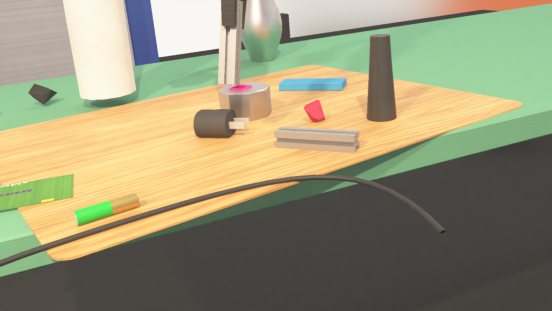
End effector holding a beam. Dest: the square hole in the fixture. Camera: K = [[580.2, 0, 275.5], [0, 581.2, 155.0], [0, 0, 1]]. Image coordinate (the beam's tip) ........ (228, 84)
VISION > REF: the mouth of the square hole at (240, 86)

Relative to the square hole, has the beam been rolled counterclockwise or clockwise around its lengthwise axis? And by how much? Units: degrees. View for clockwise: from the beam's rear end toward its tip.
Can't tell exactly from this view: probably between 14.0° counterclockwise and 42.0° counterclockwise. I'd look again from closer, or from another side.
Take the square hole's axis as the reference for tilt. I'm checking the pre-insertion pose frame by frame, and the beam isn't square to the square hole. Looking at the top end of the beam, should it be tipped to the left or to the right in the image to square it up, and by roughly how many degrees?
To the left, about 8.2°
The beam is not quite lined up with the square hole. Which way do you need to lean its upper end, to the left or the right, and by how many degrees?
To the left, 8.2°
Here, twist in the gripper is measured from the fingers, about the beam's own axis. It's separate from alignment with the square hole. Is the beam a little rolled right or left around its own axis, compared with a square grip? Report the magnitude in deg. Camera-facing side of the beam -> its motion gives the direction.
Hard to tell from this view: probably between 14.0° left and 14.0° right. A closer look or another angle would help.
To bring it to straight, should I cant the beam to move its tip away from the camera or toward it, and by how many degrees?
Tip away from the camera, 12.7°
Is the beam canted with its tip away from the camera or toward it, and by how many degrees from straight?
Tip toward the camera, 12.7°
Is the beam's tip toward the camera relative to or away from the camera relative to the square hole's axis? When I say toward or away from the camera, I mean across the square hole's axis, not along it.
toward
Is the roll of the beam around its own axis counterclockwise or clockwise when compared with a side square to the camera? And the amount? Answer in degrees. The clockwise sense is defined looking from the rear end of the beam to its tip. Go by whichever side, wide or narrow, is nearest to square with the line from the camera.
Unclear from this view: somewhere between 28.0° clockwise and 0.0°. I'd look again from closer, or from another side.
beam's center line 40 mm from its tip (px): (230, 38)
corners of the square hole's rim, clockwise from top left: (230, 88), (238, 84), (250, 85), (242, 88)
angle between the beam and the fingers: 0.0°
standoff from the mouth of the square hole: 23.5 mm
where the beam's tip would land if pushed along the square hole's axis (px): (231, 110)
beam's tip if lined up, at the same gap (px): (238, 64)
